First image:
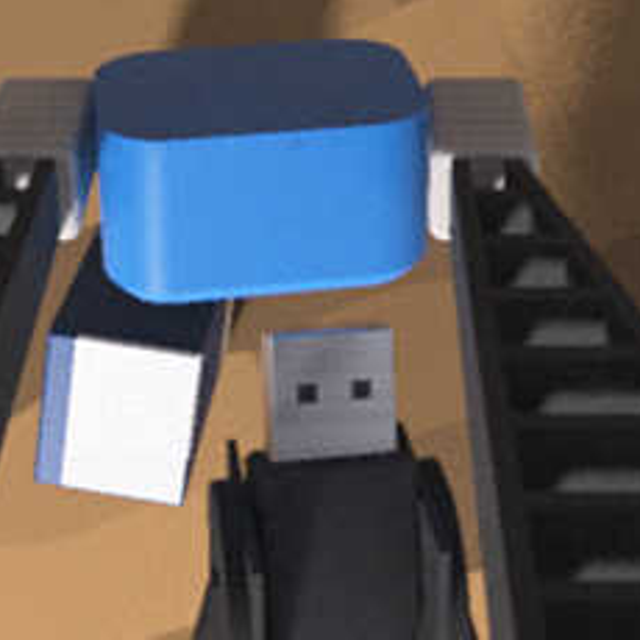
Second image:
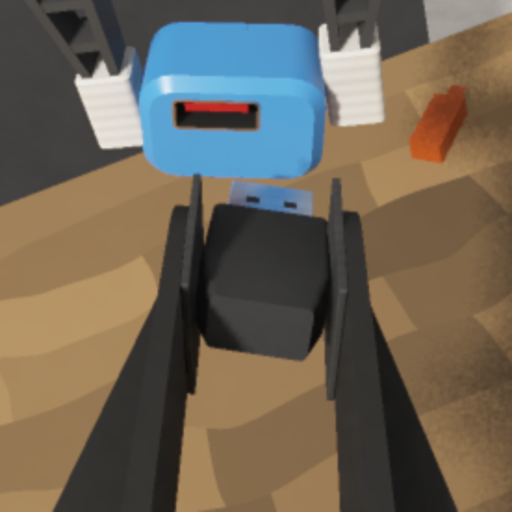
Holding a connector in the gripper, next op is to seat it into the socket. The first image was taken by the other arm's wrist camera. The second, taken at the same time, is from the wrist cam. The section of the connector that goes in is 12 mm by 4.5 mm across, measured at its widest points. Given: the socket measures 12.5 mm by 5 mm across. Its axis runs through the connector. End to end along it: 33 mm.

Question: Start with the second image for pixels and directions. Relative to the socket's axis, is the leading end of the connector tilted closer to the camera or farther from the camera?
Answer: farther

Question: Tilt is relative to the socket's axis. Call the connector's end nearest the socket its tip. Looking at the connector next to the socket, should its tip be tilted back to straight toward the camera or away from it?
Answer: Its tip should be tilted back toward the camera.

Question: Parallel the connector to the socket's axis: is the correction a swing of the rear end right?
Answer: yes

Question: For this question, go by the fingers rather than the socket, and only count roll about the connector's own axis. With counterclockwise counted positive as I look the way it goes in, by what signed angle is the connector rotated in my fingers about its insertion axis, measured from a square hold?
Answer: -5.9°

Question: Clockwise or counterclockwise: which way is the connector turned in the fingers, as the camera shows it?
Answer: clockwise

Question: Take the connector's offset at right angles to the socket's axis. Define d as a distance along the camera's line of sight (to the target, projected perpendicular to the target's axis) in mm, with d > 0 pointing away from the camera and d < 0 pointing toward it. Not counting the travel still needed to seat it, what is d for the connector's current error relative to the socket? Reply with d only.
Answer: 7

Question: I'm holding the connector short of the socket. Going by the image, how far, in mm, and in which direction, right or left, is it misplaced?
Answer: 9 mm, right
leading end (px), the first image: x=326, y=327
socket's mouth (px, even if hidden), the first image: x=242, y=272
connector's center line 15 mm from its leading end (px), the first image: x=331, y=485
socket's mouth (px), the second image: x=216, y=115
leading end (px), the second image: x=271, y=199
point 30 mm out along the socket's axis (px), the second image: x=200, y=272
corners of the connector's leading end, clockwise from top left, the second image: x=232, y=179, x=314, y=191, x=309, y=218, x=229, y=206
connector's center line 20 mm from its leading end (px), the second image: x=264, y=269
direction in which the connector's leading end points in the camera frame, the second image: [0.09, -0.30, 0.95]
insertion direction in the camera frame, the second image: [0.05, -0.61, 0.79]
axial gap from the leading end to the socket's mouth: 10 mm
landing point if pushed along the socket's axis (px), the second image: x=272, y=150
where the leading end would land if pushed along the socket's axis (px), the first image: x=325, y=229
